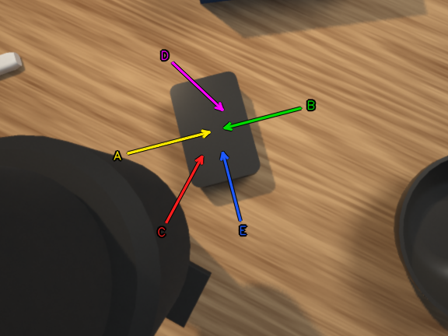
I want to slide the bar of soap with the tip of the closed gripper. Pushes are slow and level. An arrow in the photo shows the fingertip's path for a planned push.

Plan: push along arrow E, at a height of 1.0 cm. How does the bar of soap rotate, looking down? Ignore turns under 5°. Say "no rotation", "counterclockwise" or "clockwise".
no rotation
